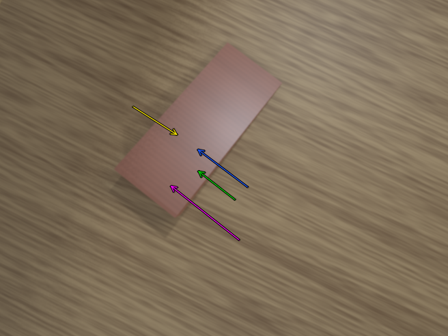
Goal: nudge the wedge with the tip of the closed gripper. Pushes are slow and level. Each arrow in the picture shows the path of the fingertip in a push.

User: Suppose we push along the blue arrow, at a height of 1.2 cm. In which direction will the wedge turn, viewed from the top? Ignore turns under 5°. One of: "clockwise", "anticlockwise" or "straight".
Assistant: straight

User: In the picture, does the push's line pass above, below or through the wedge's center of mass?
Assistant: Through it

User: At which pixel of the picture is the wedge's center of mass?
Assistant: [190, 142]

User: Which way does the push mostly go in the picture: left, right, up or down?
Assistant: left
